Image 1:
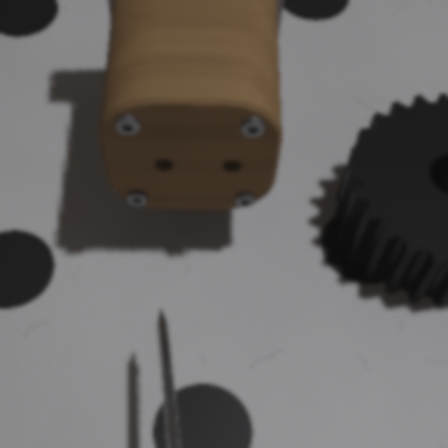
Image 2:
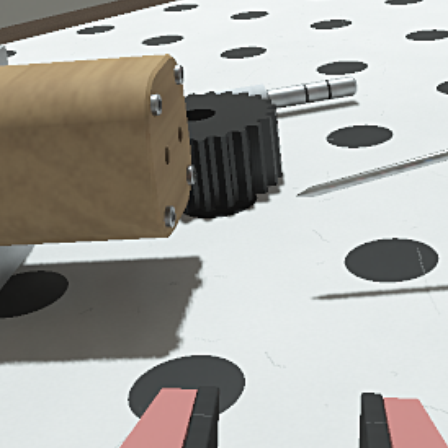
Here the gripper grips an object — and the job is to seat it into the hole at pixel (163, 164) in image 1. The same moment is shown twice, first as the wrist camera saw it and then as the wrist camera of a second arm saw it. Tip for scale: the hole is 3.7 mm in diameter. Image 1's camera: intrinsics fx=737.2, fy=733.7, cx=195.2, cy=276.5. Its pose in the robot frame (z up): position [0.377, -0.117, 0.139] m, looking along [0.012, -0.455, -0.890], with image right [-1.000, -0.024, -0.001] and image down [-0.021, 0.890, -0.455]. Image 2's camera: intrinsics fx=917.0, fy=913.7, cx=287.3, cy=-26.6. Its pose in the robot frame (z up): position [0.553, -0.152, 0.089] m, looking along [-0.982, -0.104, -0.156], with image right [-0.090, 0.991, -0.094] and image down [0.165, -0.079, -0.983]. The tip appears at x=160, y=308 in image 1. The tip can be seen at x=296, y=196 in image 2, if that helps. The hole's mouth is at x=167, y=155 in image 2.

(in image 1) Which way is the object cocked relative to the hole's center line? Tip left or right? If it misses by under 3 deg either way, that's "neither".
left

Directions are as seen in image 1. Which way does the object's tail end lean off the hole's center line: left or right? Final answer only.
right

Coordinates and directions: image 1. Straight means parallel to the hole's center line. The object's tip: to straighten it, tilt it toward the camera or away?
Toward, by 10°.

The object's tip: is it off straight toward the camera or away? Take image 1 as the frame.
Away, by 10°.

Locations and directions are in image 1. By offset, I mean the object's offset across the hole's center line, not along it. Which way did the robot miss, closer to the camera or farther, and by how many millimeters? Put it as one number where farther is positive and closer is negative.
+9.9 mm

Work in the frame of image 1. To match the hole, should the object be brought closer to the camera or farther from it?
Closer
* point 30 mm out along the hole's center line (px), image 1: x=156, y=314
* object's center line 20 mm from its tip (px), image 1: x=170, y=408
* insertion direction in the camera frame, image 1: [0.02, -0.89, 0.46]
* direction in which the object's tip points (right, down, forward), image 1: [-0.11, -0.80, 0.60]
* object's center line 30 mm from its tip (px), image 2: x=444, y=155
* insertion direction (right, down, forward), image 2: [-0.99, 0.08, 0.10]
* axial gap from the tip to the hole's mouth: 24.5 mm
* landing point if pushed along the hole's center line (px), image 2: x=173, y=202
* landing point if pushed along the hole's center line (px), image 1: x=166, y=194
